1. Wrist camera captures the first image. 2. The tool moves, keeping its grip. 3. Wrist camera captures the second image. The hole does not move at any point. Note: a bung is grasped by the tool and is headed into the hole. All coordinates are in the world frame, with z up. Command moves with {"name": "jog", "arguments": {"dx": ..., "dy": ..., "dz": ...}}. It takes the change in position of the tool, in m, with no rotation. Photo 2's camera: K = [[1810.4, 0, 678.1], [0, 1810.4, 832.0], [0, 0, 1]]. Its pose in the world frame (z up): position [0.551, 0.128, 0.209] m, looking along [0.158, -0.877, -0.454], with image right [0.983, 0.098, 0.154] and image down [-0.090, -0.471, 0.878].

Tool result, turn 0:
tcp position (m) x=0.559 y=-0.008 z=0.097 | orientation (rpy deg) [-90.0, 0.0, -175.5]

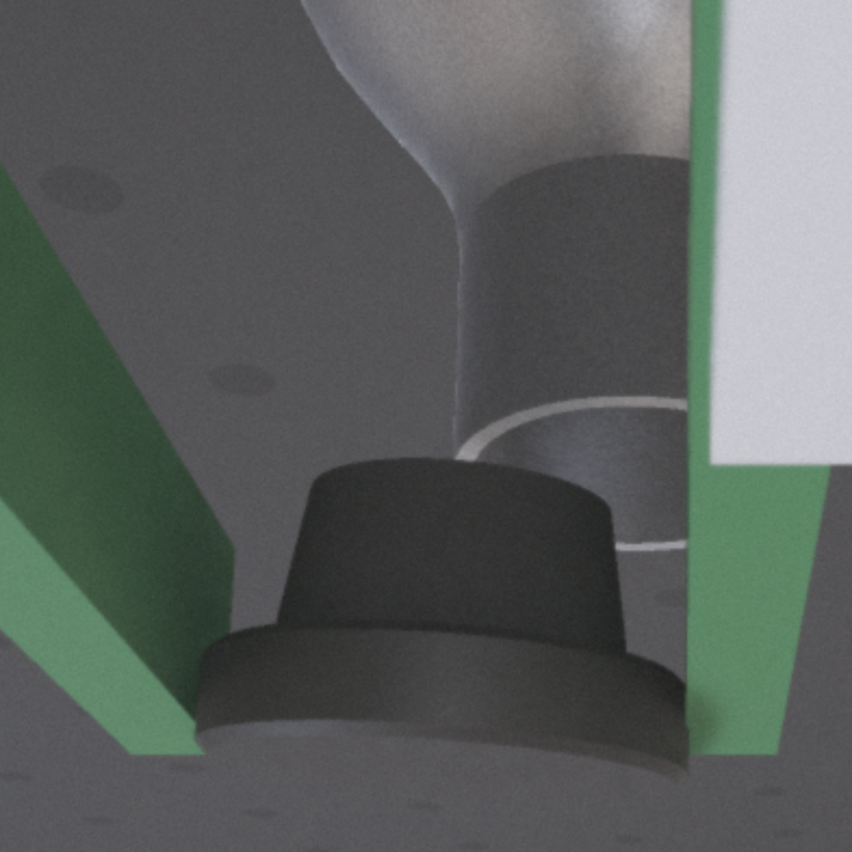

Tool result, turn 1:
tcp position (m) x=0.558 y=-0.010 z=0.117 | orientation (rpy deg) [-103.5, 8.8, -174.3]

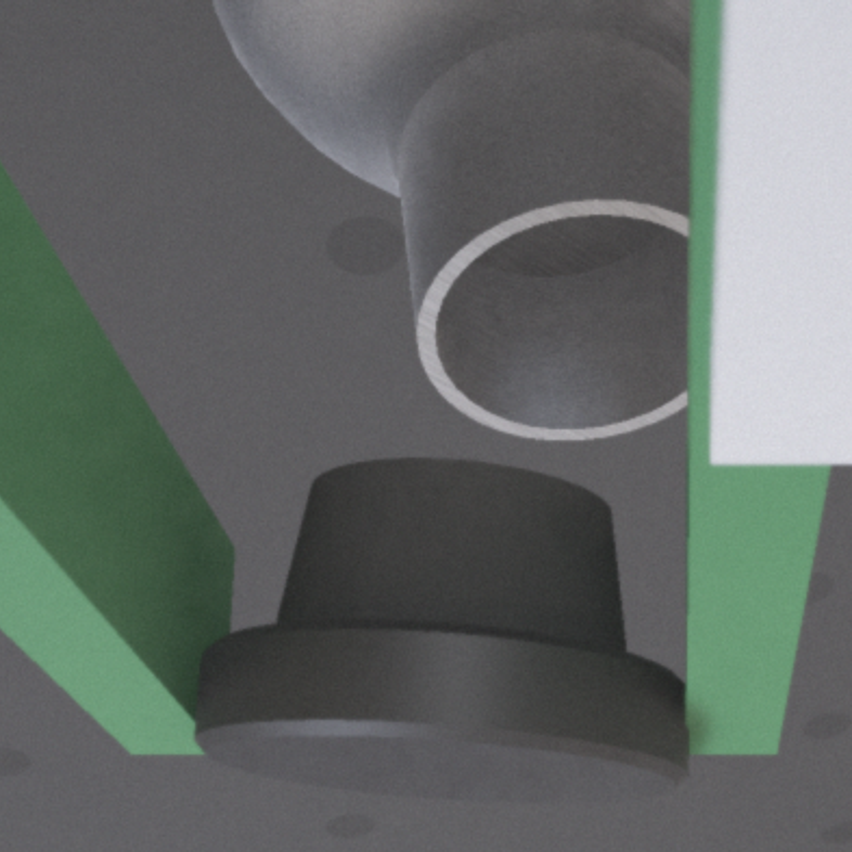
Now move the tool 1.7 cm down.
{"name": "jog", "arguments": {"dx": 0.000, "dy": 0.000, "dz": -0.017}}
